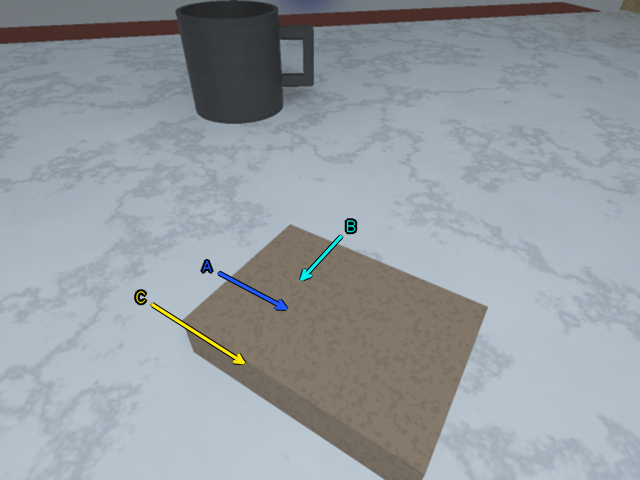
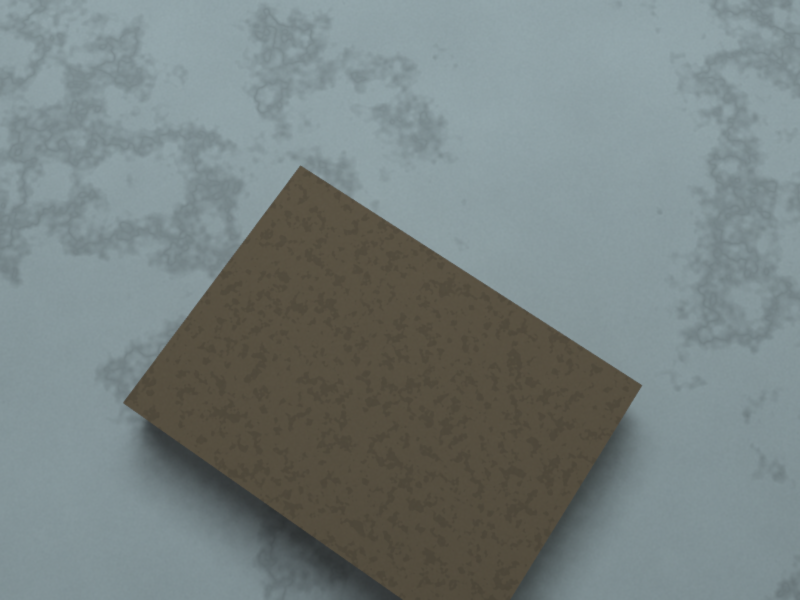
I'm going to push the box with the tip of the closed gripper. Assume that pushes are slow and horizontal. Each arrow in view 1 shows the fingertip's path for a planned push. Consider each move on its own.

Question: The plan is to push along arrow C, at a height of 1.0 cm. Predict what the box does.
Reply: It slides, and turns counterclockwise by about 20° (seen from above).

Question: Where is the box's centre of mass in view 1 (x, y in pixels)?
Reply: [337, 330]

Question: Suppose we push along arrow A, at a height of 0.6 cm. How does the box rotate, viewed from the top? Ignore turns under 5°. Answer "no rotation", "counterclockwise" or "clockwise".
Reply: no rotation
